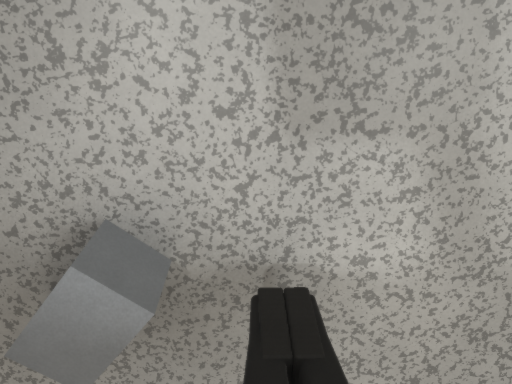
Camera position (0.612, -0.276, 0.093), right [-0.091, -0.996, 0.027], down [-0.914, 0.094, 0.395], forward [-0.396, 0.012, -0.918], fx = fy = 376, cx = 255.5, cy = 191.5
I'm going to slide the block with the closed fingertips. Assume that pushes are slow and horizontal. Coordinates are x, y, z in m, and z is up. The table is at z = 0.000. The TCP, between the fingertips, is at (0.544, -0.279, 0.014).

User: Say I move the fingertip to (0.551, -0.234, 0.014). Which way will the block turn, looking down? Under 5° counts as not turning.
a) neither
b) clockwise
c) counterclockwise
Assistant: c

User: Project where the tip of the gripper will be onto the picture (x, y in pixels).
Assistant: (106, 302)
